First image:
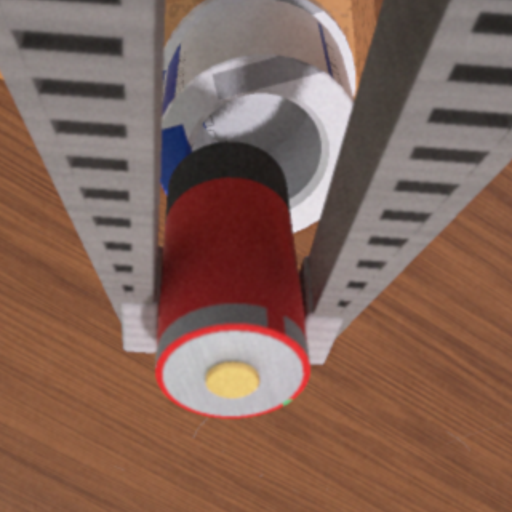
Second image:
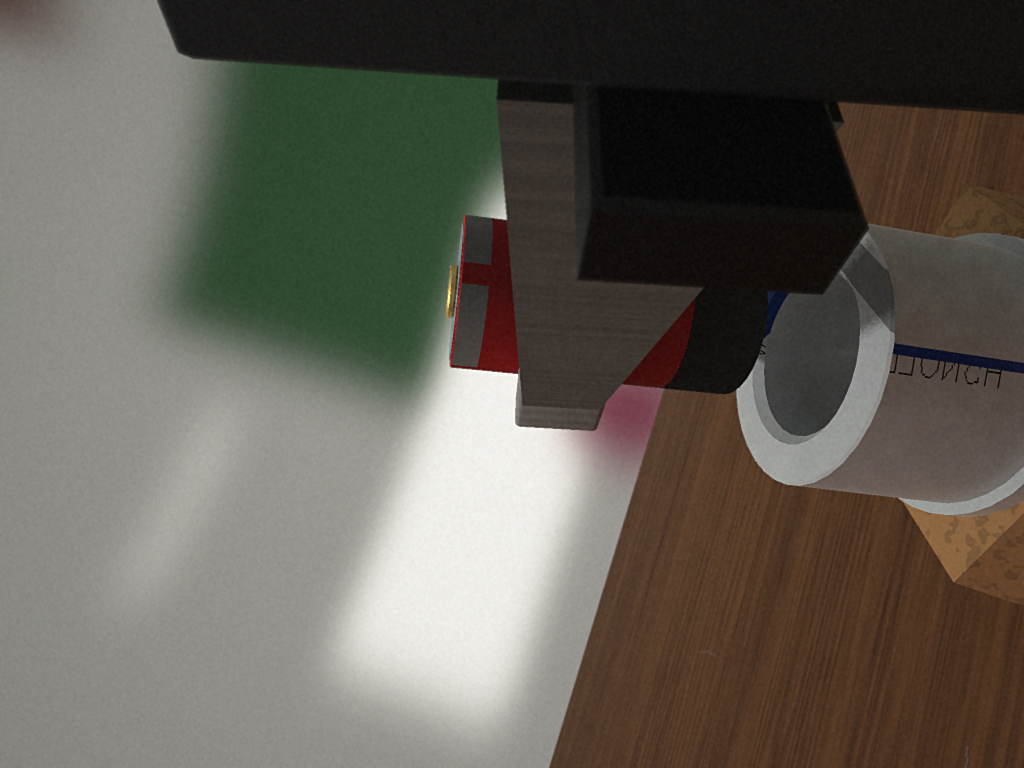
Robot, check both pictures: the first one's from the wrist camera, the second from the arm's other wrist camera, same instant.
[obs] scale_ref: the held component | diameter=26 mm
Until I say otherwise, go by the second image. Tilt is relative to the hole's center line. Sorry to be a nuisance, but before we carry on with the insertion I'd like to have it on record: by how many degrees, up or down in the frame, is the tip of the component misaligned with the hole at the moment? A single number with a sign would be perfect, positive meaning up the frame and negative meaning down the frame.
+2°

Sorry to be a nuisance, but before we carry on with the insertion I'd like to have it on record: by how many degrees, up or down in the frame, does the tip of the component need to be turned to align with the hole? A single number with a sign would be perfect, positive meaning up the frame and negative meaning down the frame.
-2°

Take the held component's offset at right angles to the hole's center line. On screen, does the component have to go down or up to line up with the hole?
Down

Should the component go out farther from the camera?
No
